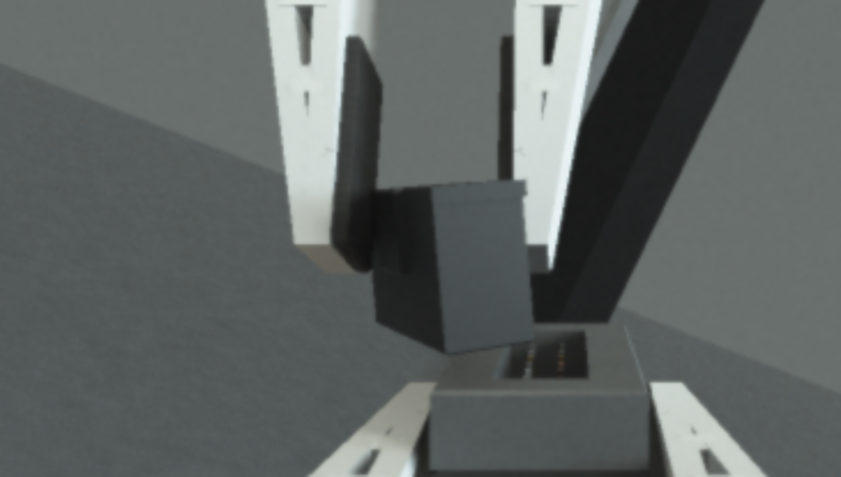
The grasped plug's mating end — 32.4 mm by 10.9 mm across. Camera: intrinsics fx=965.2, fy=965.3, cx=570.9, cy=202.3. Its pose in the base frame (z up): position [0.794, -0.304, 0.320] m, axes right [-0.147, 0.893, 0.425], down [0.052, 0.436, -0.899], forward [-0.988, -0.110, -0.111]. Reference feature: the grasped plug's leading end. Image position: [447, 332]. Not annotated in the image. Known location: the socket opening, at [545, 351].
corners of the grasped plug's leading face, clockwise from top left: [376, 324], [449, 313], [534, 342], [446, 356]
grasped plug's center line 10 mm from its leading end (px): [441, 255]
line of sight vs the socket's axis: 79°
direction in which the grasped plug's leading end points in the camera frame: [0.08, 1.00, 0.04]
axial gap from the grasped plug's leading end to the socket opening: 2.9 mm
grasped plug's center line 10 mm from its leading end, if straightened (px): [447, 255]
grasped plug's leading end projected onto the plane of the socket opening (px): [447, 354]
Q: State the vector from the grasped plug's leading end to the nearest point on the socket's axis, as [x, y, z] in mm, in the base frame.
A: [-3.9, 11.0, 5.2]
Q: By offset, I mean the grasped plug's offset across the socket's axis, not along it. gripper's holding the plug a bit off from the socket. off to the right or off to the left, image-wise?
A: to the left
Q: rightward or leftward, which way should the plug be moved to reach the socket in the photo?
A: rightward
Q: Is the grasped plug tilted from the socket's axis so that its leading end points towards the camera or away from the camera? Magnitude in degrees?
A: 0°
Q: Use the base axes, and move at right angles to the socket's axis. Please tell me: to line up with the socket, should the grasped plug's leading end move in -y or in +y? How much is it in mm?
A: 11.0 mm +y
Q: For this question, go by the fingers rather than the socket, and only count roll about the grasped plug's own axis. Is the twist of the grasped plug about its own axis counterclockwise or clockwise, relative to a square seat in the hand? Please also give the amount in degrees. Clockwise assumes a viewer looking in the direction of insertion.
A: 25° counterclockwise
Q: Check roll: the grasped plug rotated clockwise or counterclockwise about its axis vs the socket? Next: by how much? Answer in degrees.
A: 25° counterclockwise
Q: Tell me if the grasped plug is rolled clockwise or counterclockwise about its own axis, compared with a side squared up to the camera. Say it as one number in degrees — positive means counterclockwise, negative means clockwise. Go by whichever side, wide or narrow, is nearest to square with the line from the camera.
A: 17
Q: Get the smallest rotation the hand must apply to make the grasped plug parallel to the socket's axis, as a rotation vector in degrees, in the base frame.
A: [-5, 0, 0]
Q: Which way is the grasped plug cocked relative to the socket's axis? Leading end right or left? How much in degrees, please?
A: 5° right
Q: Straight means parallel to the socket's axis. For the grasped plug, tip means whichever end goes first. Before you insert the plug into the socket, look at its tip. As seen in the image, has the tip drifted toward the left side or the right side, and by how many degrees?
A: The right side, 5 degrees
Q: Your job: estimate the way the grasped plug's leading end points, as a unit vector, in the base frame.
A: [0.00, 0.50, -0.87]
